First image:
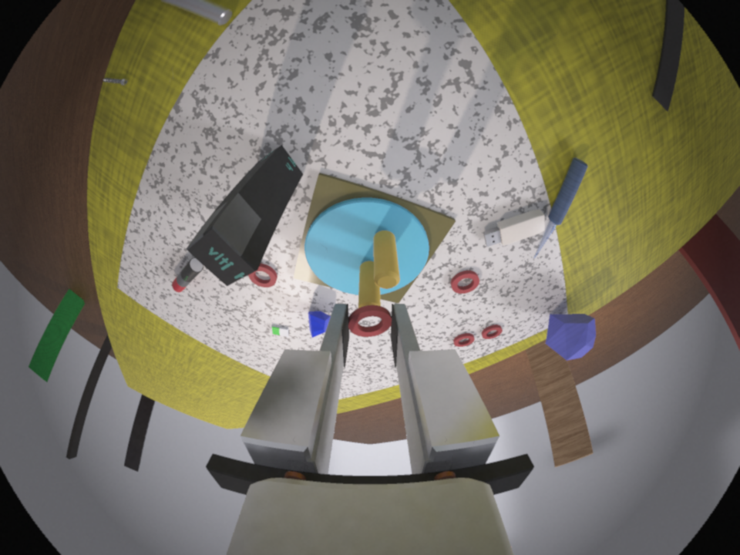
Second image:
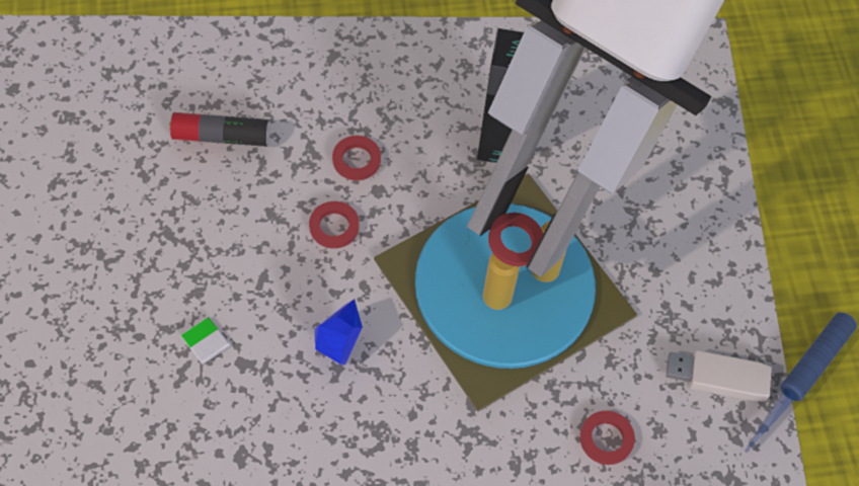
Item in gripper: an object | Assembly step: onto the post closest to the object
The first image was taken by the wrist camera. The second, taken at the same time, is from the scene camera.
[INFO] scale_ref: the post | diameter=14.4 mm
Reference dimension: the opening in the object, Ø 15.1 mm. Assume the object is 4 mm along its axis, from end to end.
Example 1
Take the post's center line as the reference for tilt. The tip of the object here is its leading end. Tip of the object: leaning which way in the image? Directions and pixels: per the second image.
Left
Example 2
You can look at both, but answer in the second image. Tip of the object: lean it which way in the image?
Right
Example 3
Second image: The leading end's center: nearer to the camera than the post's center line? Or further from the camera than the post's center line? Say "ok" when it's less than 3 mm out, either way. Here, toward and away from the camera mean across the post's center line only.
Further
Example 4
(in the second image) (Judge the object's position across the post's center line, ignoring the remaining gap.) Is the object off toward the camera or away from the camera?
away from the camera
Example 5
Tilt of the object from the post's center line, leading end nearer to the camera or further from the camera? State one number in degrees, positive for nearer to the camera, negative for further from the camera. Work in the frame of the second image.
0
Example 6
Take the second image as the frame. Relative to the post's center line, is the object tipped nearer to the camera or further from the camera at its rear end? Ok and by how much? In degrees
0°
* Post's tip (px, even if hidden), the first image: (369, 311)
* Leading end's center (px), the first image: (369, 318)
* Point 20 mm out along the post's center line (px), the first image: (369, 339)
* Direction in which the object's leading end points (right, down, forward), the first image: [-0.13, -0.68, 0.72]
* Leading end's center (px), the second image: (515, 241)
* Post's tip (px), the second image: (505, 260)
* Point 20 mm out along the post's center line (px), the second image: (509, 239)
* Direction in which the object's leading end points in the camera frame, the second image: [-0.18, 0.42, 0.89]
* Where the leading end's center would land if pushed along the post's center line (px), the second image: (512, 251)
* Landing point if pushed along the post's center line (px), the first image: (369, 305)
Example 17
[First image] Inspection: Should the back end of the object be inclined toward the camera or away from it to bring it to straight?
The back end should be inclined 3° away from the camera.
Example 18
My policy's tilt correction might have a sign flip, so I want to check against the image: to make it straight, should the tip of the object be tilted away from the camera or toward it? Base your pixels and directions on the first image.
The tip should be tilted toward the camera.
